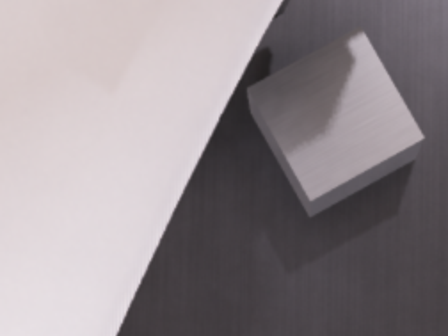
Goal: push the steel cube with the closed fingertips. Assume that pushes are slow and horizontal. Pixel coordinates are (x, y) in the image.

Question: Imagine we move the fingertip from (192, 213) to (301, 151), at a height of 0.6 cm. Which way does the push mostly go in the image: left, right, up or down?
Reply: right

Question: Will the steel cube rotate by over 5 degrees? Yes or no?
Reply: No
